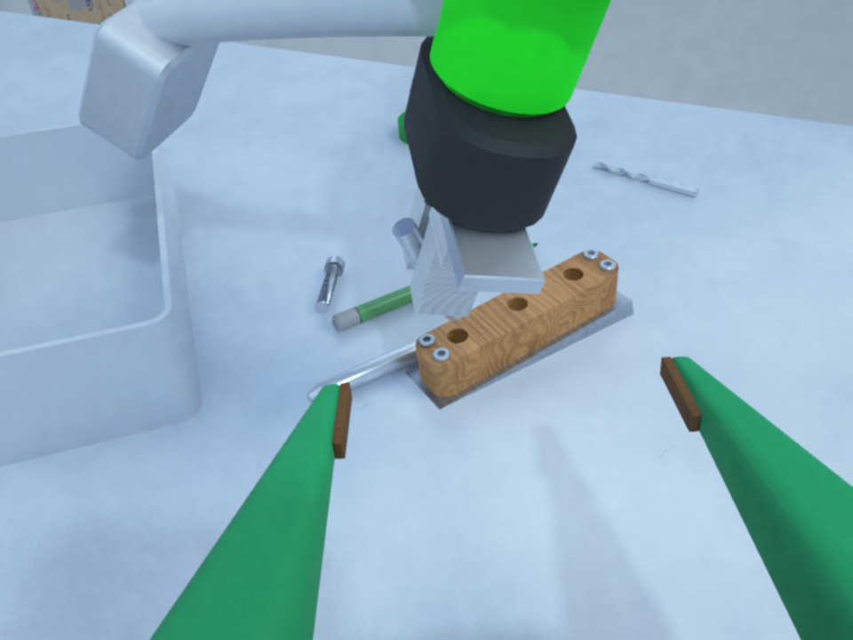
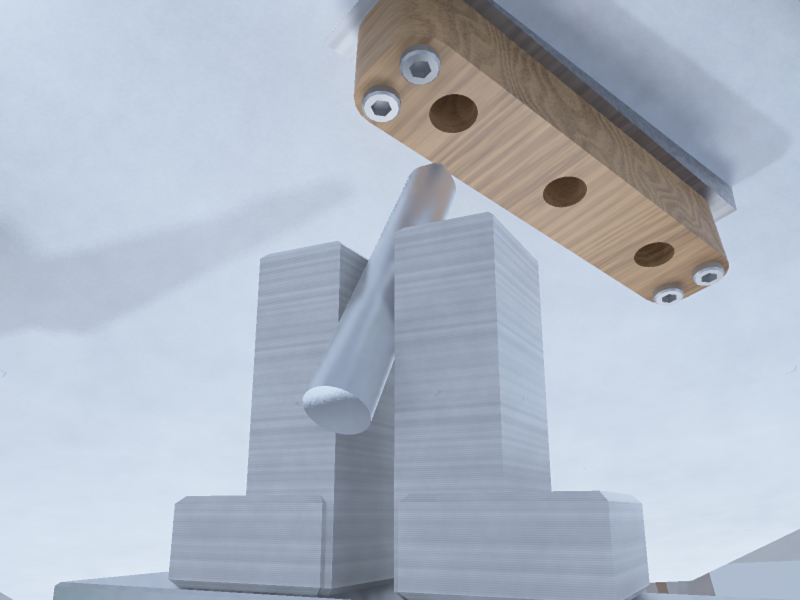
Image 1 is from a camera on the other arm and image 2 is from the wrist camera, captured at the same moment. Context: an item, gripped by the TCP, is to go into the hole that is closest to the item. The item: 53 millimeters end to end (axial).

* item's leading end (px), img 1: (457, 317)
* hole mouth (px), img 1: (457, 335)
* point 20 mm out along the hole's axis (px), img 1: (453, 297)
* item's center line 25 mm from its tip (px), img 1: (433, 278)
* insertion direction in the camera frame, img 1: [0.10, 0.74, 0.66]
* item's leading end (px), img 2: (438, 171)
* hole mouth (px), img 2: (453, 114)
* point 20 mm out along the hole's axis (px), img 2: (458, 196)
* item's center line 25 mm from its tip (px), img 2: (399, 262)
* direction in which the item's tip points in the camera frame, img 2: [0.26, -0.64, 0.72]
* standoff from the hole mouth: 12.5 mm
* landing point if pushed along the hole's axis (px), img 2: (436, 122)
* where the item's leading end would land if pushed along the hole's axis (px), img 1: (460, 341)
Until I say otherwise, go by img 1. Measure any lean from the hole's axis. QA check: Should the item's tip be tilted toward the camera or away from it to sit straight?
The tip should be tilted 10° toward the camera.
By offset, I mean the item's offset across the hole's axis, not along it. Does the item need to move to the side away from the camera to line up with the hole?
Yes
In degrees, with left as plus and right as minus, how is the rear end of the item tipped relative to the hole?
+16°
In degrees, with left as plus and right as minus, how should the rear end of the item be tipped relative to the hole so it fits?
-16°
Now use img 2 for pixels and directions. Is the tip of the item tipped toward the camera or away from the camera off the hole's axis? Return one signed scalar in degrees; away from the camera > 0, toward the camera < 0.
13
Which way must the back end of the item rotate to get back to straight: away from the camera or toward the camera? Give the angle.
Away from the camera, 13°
